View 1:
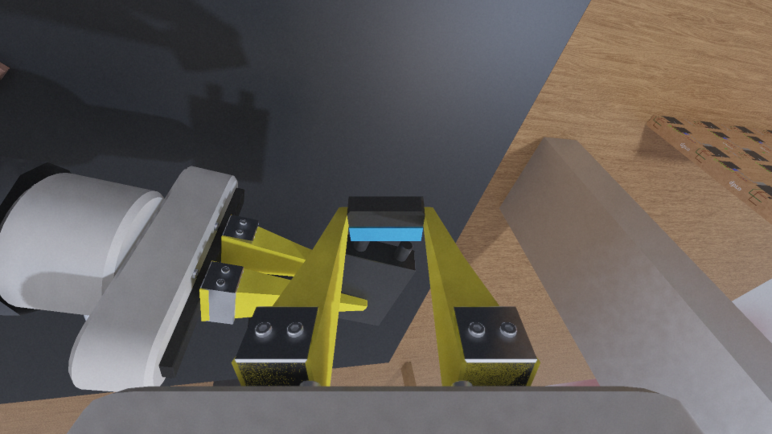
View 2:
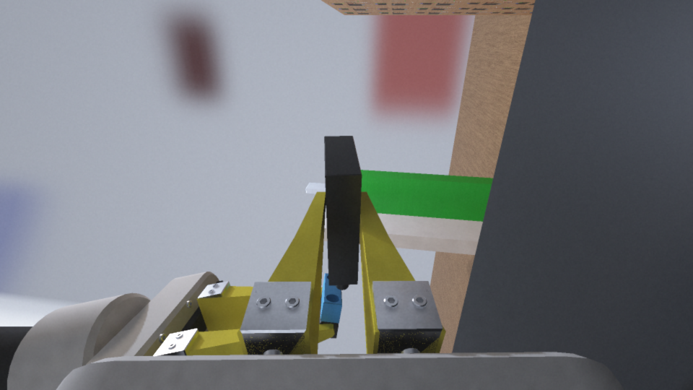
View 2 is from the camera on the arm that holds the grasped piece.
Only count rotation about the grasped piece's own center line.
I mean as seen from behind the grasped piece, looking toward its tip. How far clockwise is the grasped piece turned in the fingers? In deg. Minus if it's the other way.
-3
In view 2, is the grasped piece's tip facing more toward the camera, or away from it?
away
